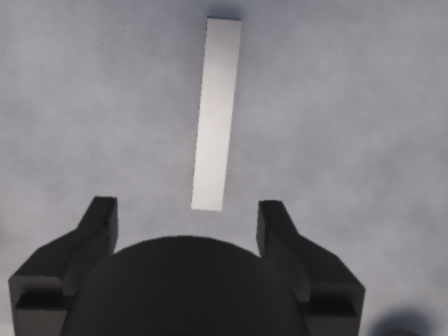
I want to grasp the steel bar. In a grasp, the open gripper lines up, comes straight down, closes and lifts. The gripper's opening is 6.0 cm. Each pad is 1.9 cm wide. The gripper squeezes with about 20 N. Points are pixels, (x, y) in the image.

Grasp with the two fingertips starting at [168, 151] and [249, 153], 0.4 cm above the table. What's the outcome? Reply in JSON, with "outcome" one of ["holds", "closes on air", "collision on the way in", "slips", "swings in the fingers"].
{"outcome": "holds"}
